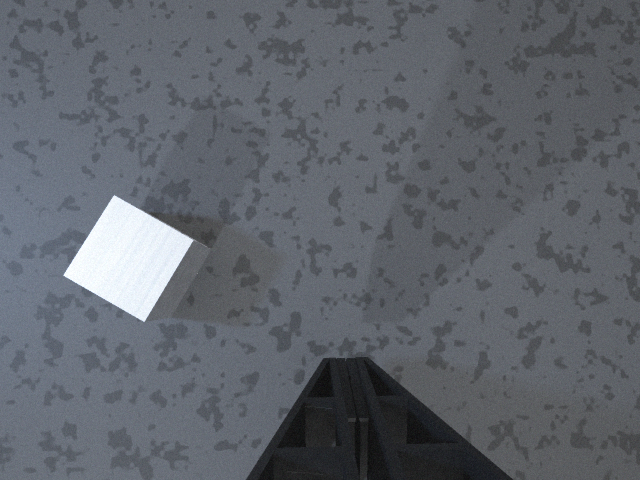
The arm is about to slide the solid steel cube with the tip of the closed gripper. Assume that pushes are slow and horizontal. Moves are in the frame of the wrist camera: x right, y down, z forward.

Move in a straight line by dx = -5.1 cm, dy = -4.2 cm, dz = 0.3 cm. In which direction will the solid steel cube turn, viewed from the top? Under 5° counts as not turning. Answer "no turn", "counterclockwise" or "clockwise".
counterclockwise

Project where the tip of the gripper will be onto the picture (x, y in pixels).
(155, 224)

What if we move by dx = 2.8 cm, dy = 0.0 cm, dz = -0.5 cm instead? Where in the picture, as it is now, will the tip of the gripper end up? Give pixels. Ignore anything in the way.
(458, 388)

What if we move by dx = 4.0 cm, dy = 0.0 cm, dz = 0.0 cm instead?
(500, 383)
